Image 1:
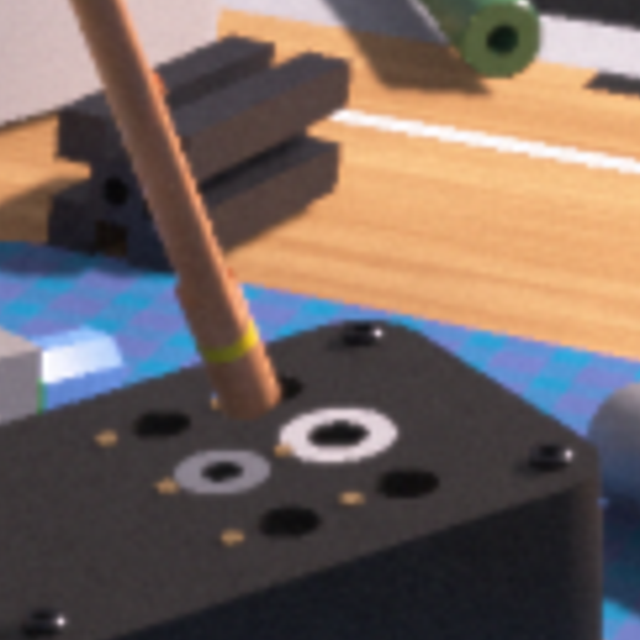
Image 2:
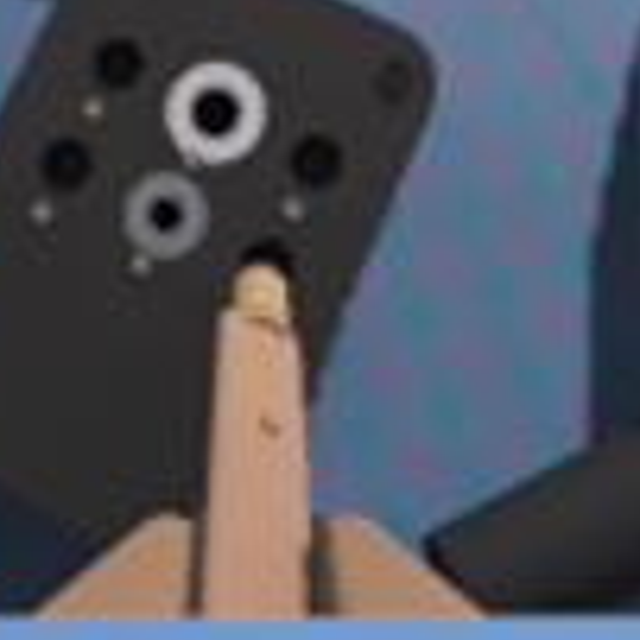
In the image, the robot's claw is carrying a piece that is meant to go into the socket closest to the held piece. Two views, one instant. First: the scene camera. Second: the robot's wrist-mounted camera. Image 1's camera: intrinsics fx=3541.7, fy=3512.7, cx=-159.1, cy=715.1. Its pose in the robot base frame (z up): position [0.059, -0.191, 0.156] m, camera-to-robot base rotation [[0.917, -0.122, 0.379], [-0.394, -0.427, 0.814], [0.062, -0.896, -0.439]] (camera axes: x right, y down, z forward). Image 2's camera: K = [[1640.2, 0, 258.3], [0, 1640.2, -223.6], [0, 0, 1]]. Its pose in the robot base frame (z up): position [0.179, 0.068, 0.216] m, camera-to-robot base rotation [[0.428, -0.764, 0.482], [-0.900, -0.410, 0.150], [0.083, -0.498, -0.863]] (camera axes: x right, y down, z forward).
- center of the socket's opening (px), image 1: (287, 522)
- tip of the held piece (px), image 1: (249, 400)
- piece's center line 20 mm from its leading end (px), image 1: (189, 242)
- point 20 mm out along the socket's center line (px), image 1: (274, 331)
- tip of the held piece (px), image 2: (259, 293)
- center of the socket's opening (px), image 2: (267, 265)
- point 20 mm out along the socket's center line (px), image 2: (267, 255)
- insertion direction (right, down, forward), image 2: [0.01, 0.33, 0.94]
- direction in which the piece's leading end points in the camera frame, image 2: [0.00, -0.02, 1.00]
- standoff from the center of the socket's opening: 14 mm
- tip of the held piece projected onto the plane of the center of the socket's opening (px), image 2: (260, 297)
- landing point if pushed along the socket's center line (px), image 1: (259, 535)
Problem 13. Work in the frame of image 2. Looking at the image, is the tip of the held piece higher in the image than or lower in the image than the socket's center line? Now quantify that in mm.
3 mm lower
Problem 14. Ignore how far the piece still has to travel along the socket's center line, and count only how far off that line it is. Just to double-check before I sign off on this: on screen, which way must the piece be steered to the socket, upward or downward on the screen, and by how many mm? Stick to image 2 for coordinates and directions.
Upward, 3 mm
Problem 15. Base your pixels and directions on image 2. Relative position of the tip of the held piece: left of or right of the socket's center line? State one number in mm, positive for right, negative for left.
-1
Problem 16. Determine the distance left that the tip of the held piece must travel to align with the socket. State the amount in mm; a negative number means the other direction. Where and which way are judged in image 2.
-1
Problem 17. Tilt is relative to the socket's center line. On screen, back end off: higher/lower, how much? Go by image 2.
Lower, 21°
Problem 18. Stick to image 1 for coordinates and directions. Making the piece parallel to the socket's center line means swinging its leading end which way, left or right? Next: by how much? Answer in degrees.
12° left
